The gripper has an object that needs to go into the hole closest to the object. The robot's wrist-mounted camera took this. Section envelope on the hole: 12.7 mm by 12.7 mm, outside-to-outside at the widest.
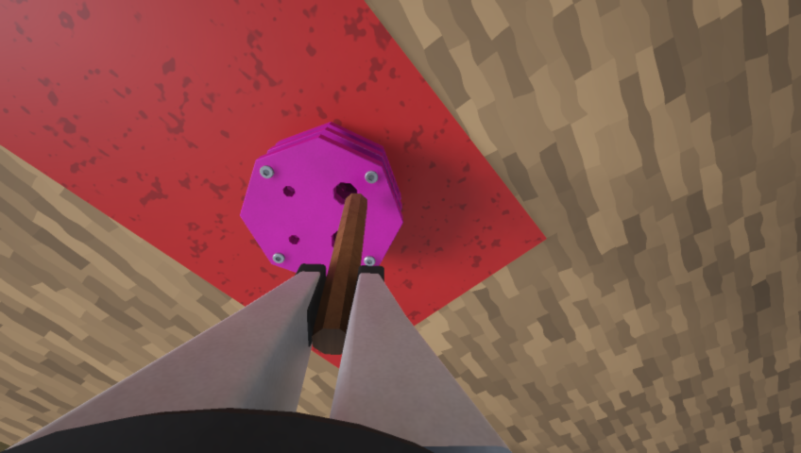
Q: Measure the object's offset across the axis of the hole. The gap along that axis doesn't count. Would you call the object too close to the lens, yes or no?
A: Yes

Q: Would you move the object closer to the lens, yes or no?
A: No

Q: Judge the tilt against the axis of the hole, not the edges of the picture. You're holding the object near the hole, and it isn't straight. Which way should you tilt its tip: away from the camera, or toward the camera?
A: away
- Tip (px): x=356, y=203
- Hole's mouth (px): x=345, y=194
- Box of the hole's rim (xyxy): [333, 183, 357, 204]
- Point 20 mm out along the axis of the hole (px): x=341, y=209
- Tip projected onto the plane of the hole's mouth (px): x=358, y=193
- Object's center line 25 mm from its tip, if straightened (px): x=351, y=226
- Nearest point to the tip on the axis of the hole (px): x=342, y=204
